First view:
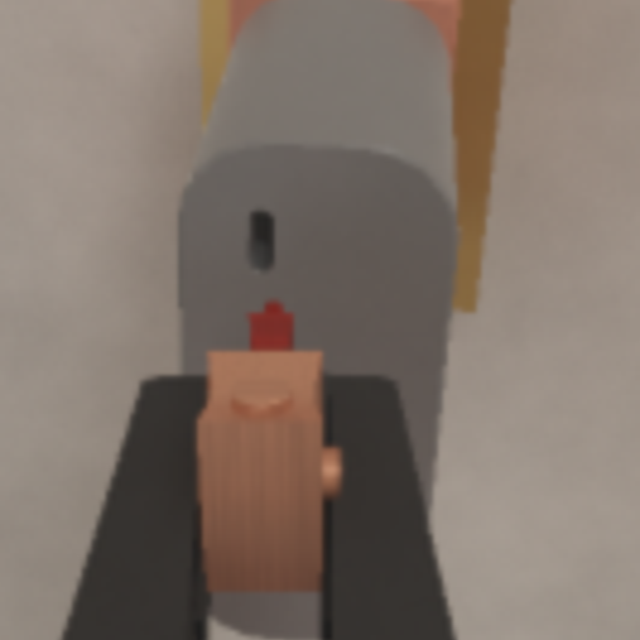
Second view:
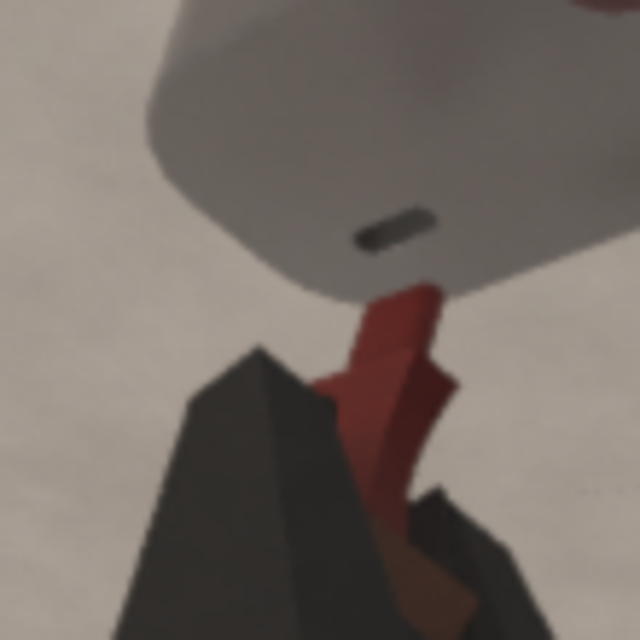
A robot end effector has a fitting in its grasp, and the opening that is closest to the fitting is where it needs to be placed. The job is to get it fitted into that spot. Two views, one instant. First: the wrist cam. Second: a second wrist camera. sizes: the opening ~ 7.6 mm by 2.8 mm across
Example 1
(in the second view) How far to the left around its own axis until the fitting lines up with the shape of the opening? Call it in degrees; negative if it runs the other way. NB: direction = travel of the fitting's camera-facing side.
-2.2

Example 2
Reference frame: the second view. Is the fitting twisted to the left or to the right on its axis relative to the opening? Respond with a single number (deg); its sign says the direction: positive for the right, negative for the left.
-2.2

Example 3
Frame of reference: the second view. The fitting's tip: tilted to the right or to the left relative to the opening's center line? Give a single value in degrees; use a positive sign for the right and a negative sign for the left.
5.5

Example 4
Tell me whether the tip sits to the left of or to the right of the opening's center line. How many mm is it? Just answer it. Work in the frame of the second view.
Right, 2 mm

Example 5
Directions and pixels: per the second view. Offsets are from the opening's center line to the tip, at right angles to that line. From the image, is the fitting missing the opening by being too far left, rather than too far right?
No

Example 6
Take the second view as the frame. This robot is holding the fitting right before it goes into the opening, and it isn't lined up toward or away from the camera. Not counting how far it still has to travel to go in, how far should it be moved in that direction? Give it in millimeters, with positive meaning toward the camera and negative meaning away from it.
-5 mm
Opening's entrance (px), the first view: [261, 241]
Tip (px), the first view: [274, 328]
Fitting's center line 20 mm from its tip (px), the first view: [267, 422]
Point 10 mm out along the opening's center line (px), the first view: [252, 284]
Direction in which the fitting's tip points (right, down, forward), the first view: [0.00, -0.48, 0.88]
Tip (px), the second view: [405, 300]
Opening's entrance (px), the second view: [394, 231]
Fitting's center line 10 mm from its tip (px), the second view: [370, 415]
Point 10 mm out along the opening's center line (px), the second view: [375, 335]
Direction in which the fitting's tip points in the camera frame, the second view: [0.31, -0.78, 0.55]
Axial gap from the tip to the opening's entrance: 10 mm
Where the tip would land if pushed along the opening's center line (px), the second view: [425, 190]
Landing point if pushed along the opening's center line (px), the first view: [282, 282]

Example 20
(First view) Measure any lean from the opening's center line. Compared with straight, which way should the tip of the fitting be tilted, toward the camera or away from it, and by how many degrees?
Toward the camera, 4.9°

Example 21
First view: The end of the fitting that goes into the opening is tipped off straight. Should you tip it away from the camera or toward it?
toward
